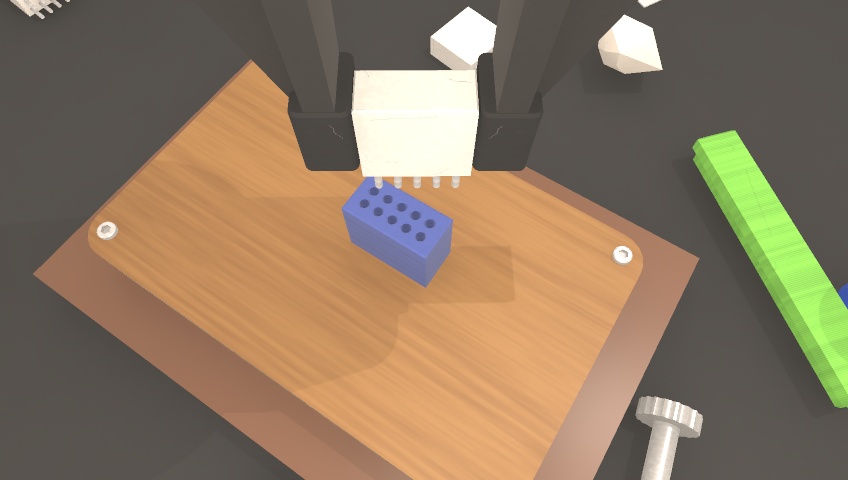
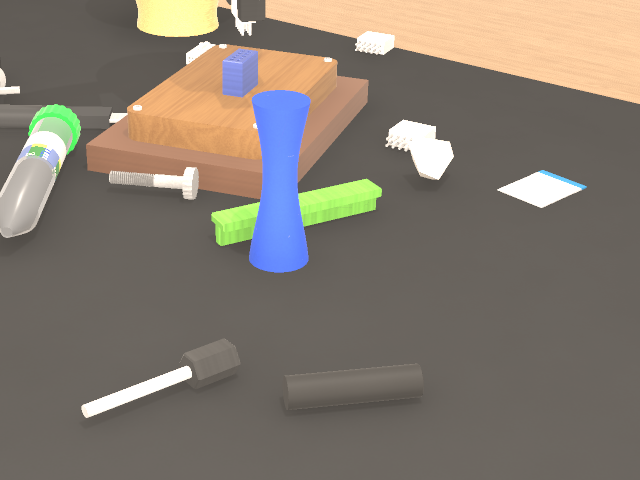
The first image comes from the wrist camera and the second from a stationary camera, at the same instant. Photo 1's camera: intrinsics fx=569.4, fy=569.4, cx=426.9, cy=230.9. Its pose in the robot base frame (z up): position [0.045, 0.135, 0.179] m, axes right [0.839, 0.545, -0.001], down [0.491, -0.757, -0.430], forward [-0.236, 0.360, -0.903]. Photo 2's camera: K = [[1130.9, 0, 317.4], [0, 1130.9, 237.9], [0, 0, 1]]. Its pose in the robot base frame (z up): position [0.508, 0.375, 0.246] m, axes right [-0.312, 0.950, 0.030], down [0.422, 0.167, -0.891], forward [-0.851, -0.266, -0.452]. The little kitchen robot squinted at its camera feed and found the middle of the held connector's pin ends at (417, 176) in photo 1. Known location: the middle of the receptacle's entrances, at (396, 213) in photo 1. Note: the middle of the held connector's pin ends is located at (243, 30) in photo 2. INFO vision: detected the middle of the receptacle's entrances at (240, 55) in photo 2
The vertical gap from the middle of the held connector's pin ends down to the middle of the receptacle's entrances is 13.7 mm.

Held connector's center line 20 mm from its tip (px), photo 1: (415, 107)
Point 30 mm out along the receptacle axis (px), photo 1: (387, 126)
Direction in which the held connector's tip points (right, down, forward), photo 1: [0.00, 0.45, 0.89]
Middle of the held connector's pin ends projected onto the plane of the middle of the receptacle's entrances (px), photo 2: (243, 58)
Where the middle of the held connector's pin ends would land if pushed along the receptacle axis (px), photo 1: (418, 211)

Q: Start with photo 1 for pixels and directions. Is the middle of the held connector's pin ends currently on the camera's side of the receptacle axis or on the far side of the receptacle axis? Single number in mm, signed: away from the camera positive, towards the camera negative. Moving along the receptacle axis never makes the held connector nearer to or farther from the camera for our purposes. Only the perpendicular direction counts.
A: 0

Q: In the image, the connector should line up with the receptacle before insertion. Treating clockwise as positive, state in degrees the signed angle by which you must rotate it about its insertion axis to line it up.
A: +34°

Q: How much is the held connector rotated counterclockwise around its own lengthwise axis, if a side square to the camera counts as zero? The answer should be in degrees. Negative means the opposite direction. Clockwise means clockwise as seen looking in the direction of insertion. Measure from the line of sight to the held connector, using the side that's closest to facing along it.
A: -1

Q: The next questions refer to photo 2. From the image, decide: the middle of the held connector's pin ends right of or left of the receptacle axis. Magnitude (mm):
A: Right, 1 mm
